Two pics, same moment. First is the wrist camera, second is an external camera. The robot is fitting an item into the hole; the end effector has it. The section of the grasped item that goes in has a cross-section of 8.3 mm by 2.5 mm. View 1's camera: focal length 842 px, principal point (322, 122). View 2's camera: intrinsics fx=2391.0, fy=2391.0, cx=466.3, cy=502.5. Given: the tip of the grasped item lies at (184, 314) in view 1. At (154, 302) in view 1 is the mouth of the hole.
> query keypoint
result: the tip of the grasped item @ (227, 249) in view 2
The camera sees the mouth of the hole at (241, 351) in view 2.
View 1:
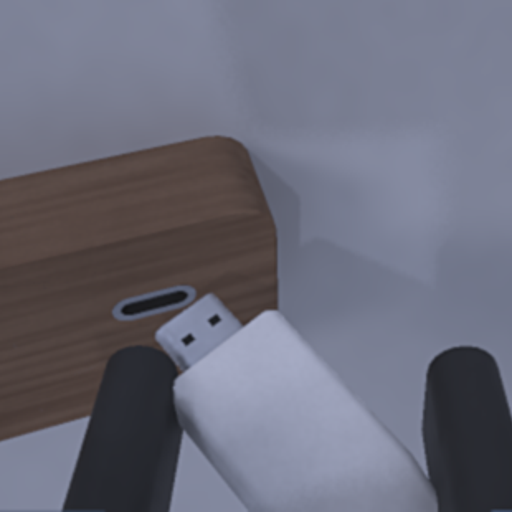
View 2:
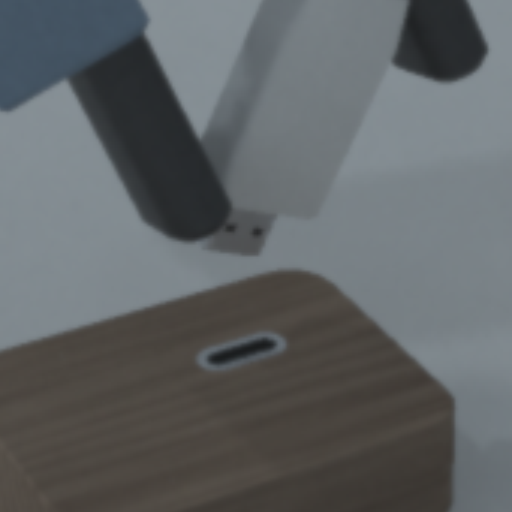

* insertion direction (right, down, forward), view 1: [-0.32, -0.66, 0.68]
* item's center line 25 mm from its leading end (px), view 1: (333, 486)
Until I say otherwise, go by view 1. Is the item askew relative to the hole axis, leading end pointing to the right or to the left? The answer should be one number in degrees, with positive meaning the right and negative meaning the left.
-24
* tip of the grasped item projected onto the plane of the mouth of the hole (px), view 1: (170, 258)
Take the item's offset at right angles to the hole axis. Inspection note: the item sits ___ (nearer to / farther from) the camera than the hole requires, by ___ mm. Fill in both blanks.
Nearer to, 8 mm
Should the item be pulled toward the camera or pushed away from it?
pushed
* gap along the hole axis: 8 mm
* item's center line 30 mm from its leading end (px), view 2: (335, 13)
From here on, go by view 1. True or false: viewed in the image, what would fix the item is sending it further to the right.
False
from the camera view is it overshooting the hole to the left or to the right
to the right
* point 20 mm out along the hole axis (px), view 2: (236, 194)
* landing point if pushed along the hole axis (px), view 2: (230, 311)
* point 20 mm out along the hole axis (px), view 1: (187, 449)
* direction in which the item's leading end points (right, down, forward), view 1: [-0.67, -0.59, 0.44]
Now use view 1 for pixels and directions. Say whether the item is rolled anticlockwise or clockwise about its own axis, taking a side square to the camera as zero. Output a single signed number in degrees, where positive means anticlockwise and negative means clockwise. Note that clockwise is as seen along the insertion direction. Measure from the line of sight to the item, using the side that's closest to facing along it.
-16
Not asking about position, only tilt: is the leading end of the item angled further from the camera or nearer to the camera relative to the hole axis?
nearer
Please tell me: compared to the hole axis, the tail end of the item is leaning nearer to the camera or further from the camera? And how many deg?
further, 7°
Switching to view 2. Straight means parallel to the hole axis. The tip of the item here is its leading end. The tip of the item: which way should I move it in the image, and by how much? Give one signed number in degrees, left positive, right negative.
-24°
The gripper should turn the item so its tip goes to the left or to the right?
So the tip goes to the right.
